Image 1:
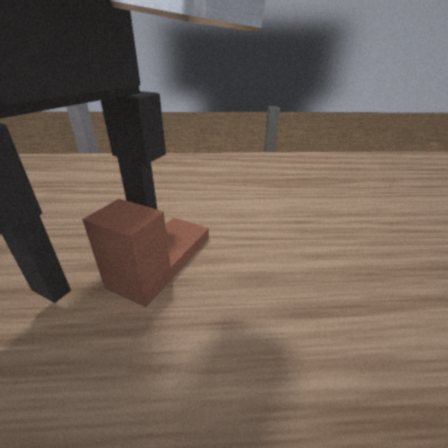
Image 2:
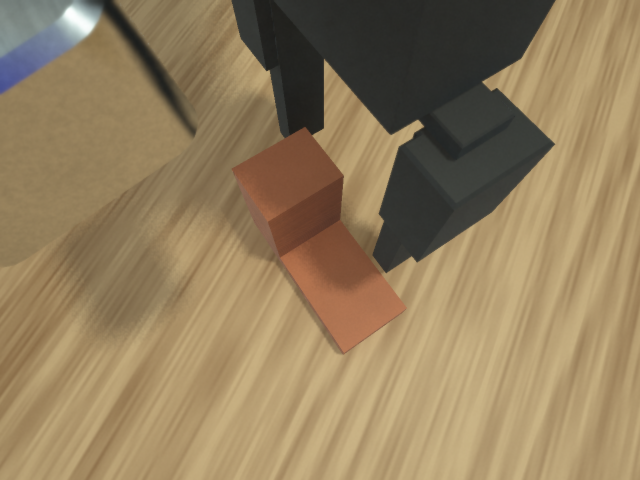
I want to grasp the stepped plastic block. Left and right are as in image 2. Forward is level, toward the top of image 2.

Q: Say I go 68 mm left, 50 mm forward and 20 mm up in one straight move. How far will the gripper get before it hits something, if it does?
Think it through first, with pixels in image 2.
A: Path of the gripper's tip: (346, 188) to (211, 82)
Height above the table: 15 mm to 35 mm
After 28 mm, a finger hits the stepped plastic block at (325, 198).
Answer: About 28 mm
